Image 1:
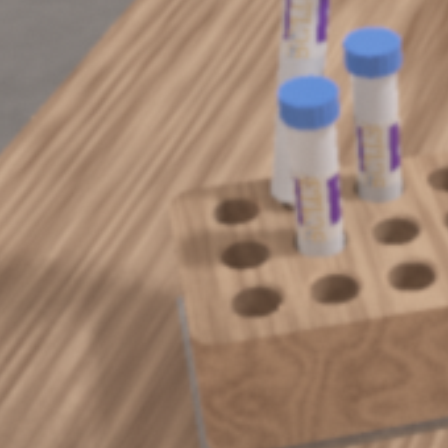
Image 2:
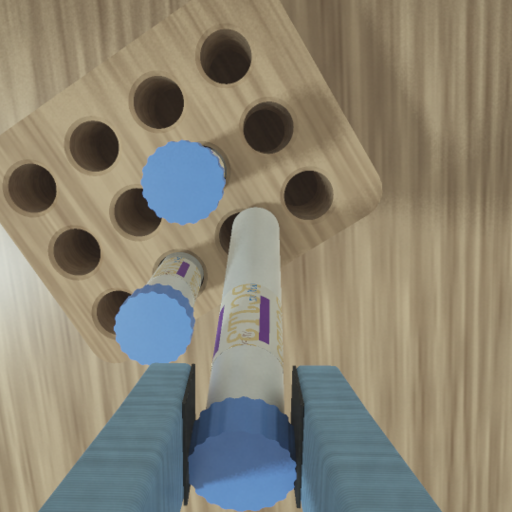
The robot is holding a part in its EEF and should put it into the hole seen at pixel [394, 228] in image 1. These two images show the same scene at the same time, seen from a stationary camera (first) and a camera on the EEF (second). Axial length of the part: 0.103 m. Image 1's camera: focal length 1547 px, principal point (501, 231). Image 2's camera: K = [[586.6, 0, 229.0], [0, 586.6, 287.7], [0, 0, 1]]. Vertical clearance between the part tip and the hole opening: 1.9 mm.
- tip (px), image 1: (293, 196)
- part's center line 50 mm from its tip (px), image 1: (302, 54)
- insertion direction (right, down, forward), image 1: [0.00, 0.80, 0.60]
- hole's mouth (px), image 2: (137, 213)
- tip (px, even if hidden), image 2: (255, 228)
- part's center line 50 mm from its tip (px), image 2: (251, 308)
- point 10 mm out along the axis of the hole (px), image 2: (131, 216)
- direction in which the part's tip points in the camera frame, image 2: [0.06, -0.48, 0.87]
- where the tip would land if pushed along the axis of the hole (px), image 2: (255, 227)
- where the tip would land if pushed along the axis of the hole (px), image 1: (293, 200)
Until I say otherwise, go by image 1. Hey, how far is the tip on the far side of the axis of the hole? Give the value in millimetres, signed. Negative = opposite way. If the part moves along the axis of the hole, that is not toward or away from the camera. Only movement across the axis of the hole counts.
19.8
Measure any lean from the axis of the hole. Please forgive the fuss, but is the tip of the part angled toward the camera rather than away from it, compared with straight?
Yes
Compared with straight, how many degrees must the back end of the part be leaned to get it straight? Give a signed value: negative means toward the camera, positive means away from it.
-13°
